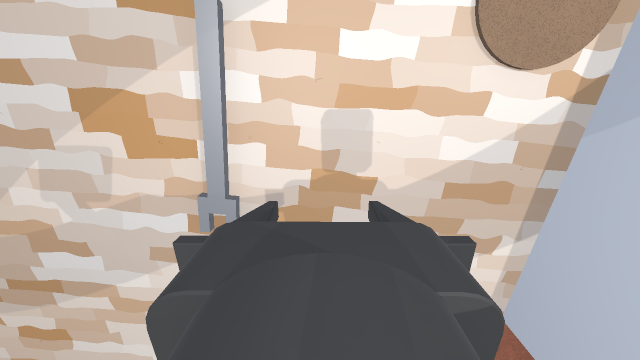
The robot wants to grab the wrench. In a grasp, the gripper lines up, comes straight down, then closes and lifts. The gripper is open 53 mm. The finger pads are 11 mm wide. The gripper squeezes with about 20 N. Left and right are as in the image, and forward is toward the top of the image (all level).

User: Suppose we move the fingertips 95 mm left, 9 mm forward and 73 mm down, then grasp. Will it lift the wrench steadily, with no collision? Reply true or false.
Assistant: true
